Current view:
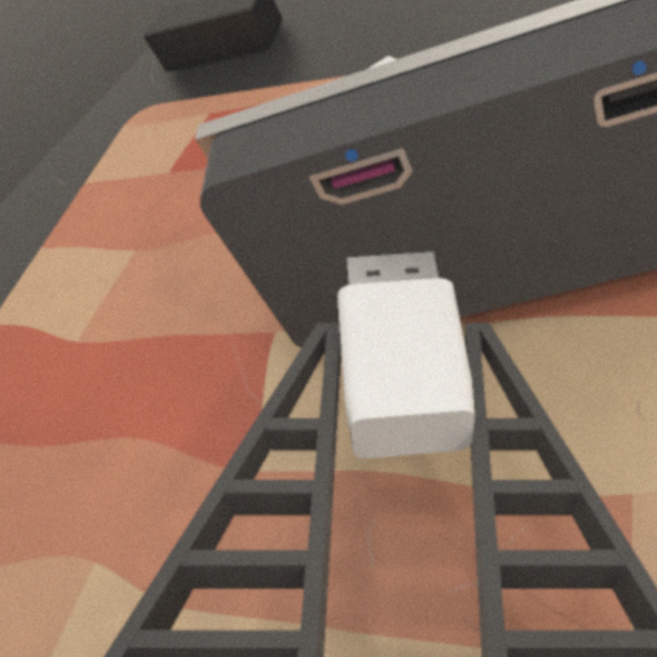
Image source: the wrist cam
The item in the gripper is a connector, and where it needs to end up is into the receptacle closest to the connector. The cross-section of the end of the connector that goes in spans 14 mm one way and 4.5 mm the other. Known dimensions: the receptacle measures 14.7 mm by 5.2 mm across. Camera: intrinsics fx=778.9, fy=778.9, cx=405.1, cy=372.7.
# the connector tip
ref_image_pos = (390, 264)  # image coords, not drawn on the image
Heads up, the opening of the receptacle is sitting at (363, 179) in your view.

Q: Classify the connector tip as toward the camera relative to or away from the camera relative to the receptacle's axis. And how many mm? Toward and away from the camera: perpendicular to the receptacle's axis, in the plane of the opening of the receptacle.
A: Away, 4.7 mm

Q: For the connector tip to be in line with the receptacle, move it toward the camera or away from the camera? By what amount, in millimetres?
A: Toward, 4.7 mm

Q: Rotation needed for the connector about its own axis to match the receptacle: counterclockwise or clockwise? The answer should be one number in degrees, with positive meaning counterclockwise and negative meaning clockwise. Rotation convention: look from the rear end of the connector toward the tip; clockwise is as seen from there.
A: 18

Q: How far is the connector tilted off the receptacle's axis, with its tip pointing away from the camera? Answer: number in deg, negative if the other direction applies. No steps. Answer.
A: 1

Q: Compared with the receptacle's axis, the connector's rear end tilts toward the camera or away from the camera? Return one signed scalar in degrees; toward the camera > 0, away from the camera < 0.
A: 1

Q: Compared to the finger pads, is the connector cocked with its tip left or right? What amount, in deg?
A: Left, 6°
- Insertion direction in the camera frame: [-0.03, -0.78, 0.62]
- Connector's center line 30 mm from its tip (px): (409, 409)
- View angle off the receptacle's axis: 38°

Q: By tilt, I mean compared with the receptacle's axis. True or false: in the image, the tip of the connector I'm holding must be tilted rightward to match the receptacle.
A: True

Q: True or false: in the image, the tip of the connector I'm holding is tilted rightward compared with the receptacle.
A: False
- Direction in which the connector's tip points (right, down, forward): [-0.10, -0.77, 0.63]
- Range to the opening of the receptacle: 13.8 cm
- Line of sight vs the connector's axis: 43°

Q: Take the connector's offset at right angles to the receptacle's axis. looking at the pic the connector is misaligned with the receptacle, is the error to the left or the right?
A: to the right

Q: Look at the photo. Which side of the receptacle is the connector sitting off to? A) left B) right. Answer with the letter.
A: B
